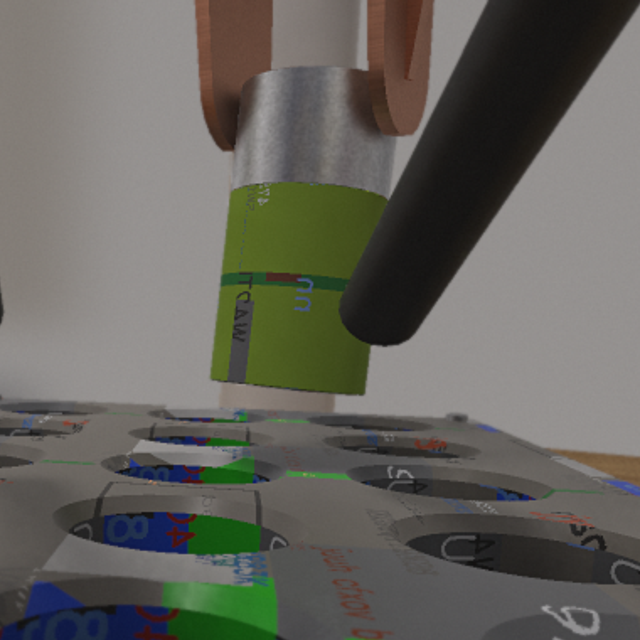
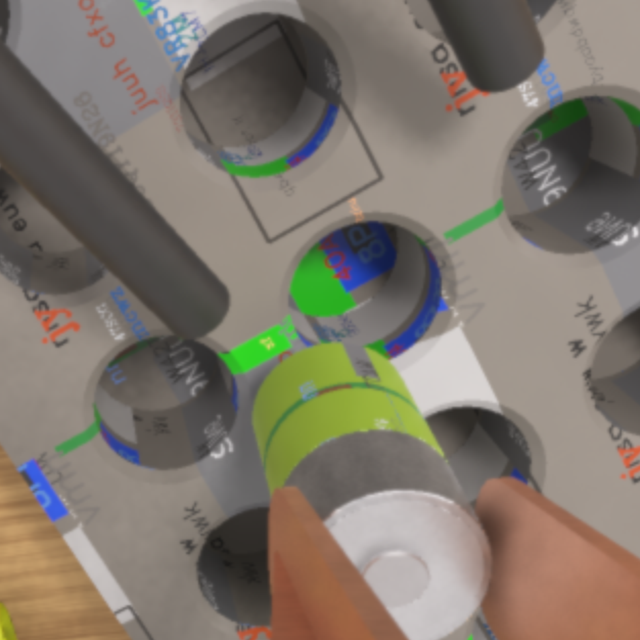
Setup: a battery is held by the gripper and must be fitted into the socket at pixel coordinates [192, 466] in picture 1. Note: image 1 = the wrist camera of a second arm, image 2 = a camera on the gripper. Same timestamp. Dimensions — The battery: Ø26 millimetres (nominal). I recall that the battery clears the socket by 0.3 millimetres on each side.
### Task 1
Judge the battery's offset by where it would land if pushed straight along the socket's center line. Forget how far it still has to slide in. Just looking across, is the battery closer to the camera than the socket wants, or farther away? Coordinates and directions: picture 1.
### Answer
farther away

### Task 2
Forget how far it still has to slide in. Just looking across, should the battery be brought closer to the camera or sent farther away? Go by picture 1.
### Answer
closer

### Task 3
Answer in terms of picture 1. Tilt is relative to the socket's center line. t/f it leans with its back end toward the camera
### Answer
false

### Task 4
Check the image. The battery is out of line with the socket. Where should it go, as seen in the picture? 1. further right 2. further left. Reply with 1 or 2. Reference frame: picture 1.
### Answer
2

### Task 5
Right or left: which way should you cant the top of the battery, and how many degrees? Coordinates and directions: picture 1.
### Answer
Left, 3 degrees
